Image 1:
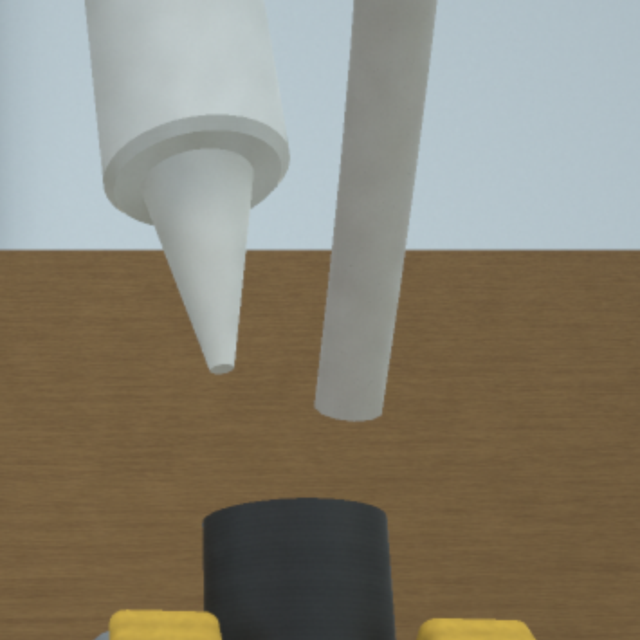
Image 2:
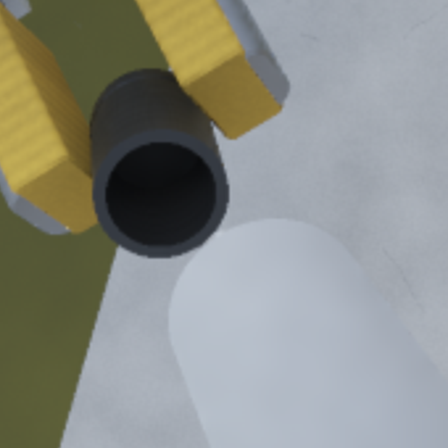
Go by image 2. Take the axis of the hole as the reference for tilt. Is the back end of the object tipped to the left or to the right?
right

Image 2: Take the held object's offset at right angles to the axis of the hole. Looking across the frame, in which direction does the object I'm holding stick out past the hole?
To the right.

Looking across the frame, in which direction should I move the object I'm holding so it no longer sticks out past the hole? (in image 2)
To the left.

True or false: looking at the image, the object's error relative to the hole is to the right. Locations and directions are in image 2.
True
